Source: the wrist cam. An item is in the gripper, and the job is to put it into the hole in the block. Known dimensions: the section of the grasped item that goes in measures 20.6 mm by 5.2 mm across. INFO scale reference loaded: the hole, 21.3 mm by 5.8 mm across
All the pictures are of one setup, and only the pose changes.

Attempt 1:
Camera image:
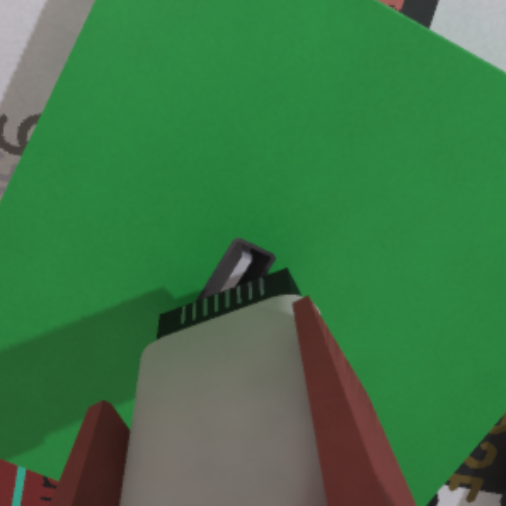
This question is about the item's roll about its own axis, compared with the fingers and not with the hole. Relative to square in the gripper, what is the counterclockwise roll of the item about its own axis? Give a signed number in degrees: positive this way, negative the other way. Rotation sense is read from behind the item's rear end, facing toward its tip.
-4.5

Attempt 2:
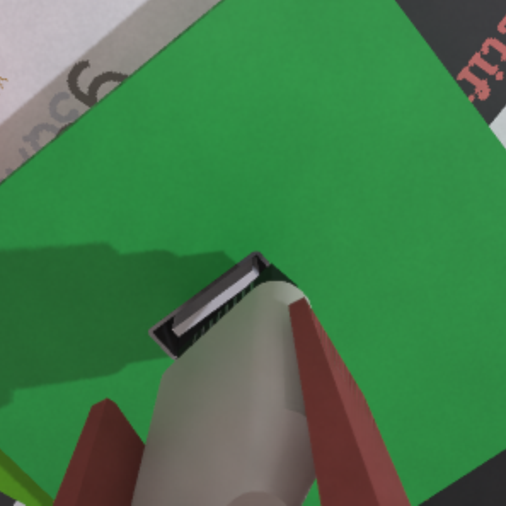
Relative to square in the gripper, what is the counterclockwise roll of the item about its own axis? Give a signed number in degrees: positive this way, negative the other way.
17.8

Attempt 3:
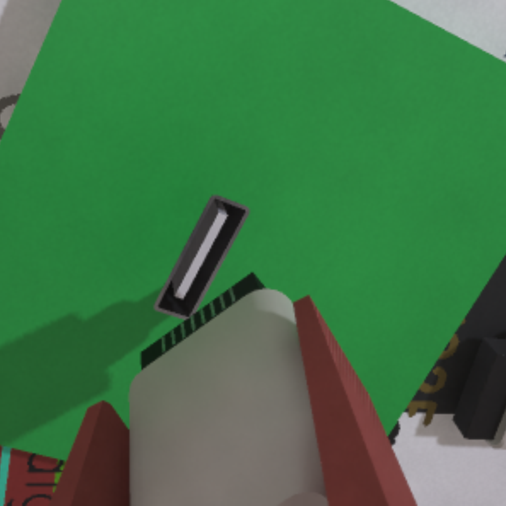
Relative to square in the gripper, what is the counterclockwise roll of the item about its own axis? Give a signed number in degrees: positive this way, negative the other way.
5.2

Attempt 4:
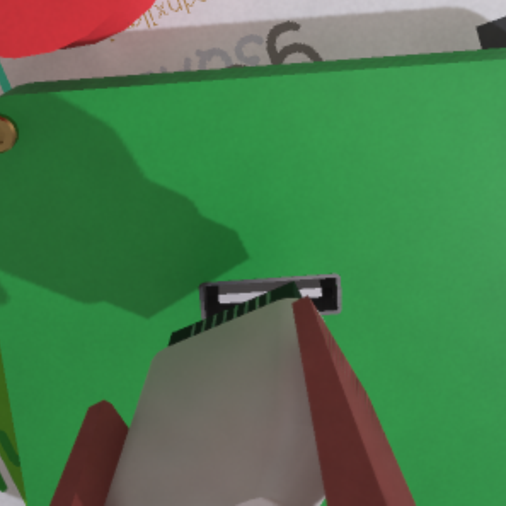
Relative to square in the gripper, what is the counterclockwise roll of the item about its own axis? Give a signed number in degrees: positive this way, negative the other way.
-2.1

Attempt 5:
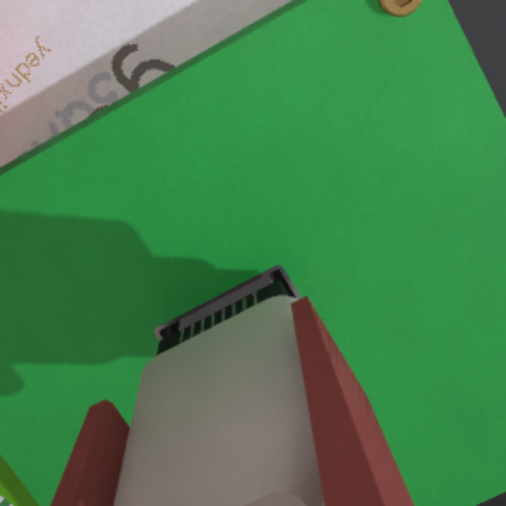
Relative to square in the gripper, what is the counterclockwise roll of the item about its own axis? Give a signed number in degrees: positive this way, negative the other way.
0.0
